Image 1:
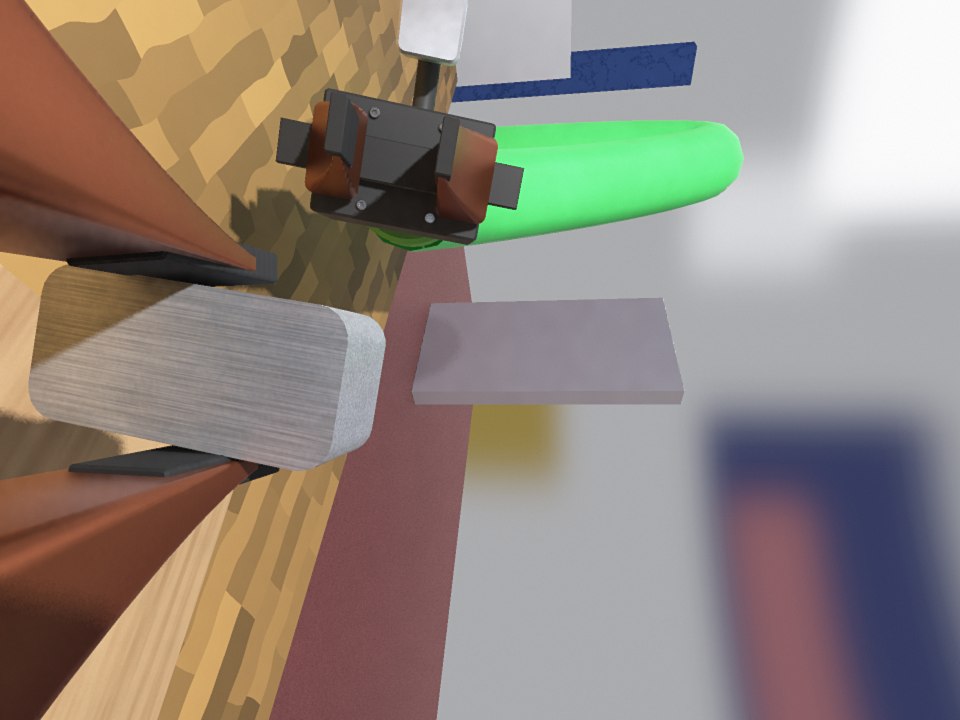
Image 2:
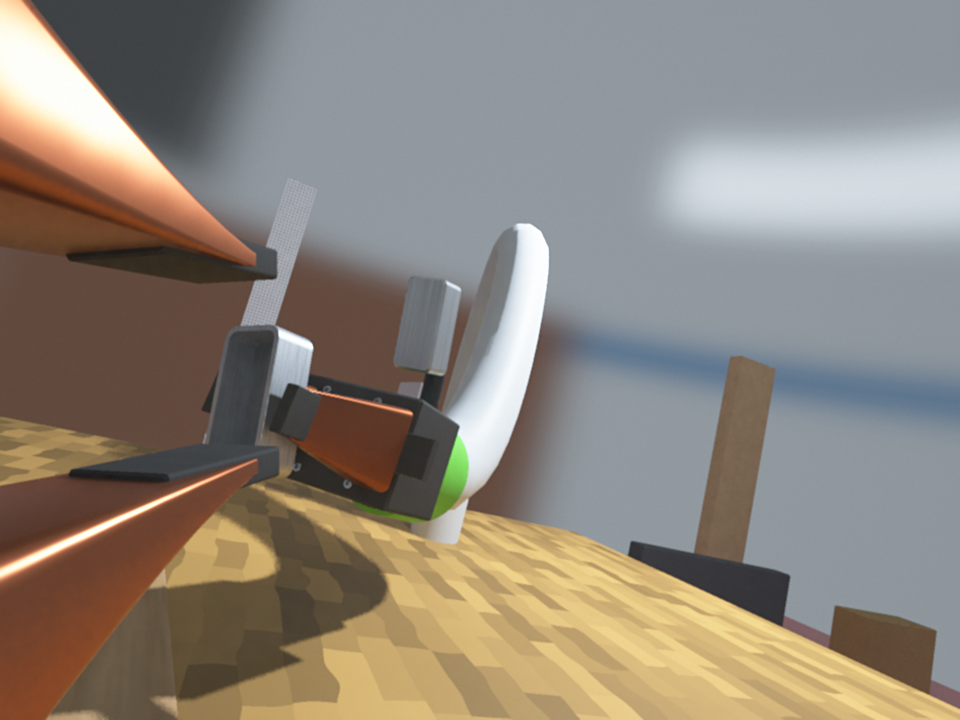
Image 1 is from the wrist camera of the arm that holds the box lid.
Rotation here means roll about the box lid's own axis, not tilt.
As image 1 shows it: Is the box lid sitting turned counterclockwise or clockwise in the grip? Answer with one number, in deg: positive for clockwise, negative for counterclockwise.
10
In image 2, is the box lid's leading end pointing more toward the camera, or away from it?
Toward
